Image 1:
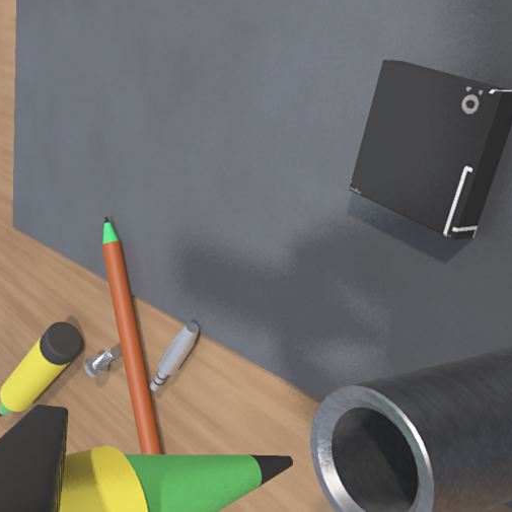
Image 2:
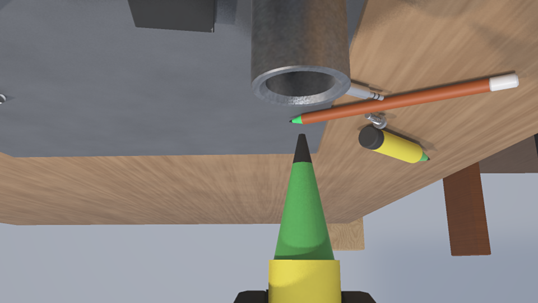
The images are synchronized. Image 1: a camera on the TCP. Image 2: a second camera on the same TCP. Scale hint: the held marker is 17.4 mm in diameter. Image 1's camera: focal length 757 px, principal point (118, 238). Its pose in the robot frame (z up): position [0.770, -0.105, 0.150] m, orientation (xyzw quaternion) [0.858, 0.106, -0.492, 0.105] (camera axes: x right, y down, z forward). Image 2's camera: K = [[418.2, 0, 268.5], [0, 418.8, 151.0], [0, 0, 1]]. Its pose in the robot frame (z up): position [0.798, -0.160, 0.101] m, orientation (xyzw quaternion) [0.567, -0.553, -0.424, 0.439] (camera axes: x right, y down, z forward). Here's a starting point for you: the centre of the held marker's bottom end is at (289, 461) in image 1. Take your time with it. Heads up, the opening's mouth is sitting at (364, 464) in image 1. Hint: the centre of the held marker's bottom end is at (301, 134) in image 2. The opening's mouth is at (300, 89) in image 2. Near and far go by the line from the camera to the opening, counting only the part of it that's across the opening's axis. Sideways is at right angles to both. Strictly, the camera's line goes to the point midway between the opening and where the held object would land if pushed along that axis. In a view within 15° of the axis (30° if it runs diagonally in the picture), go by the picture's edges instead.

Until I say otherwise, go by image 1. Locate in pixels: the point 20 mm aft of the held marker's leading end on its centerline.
(187, 488)
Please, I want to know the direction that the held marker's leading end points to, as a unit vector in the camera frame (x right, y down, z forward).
[0.87, -0.06, 0.49]
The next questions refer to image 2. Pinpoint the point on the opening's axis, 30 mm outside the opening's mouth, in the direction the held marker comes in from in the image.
(303, 207)
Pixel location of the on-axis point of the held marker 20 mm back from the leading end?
(303, 210)
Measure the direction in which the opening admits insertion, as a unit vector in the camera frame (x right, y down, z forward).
[-0.01, -0.97, 0.26]
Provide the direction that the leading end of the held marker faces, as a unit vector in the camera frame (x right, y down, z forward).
[0.00, -0.97, 0.25]
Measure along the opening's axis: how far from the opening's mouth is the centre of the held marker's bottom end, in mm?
10.0 mm
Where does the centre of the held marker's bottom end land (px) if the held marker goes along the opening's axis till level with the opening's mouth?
(301, 99)
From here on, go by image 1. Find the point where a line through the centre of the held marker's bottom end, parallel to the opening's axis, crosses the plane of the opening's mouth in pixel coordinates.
(334, 448)
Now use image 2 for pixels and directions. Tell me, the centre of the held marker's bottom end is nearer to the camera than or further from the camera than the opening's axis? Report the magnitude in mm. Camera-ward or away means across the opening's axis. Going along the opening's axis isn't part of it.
6.7 mm further
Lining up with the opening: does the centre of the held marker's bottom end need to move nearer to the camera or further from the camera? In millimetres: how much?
6.7 mm nearer
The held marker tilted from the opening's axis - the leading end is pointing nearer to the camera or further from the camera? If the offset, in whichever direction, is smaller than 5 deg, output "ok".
ok
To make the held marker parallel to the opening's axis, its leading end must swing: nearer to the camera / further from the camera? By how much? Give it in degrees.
0 deg
